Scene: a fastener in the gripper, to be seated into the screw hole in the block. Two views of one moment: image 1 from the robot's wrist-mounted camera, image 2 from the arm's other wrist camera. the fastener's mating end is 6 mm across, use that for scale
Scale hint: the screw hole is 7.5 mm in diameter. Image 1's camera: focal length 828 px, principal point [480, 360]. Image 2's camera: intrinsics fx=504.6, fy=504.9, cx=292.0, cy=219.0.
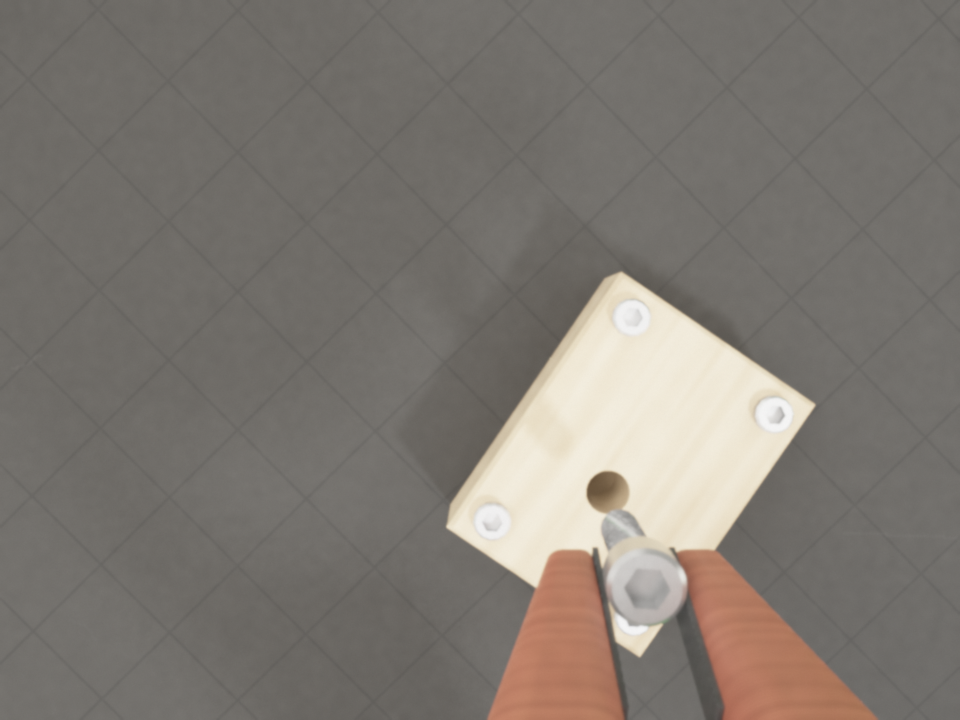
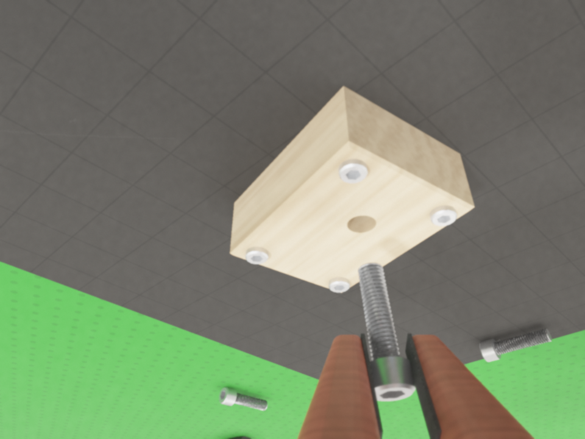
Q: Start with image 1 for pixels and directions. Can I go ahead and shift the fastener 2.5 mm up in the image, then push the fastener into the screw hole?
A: Not yet. Swing the fastener's back end 3 degrees right, pivoting on its tip. Then make that move, and guide it straight in.
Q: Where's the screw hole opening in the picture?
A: [607, 492]
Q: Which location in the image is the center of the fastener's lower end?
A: [619, 527]
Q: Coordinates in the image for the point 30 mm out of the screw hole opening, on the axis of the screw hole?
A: [642, 537]
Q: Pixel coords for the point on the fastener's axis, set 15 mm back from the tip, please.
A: [631, 555]
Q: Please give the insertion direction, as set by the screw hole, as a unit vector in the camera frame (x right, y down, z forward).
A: [0.00, -0.04, 1.00]
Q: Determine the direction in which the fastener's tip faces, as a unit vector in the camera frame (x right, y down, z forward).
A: [0.06, -0.04, 1.00]
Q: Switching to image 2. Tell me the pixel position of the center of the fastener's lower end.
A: [370, 268]
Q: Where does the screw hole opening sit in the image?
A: [361, 224]
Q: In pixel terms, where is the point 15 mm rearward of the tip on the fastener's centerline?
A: [380, 328]
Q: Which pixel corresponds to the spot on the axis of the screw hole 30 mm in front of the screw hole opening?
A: [372, 334]
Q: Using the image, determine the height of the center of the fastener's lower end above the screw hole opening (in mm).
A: 14.6
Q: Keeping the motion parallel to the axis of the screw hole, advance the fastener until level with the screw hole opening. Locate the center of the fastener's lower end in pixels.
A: [364, 218]
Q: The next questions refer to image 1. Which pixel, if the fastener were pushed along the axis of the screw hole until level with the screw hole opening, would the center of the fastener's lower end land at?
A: [604, 506]
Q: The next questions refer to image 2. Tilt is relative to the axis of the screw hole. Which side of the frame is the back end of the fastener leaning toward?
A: Right
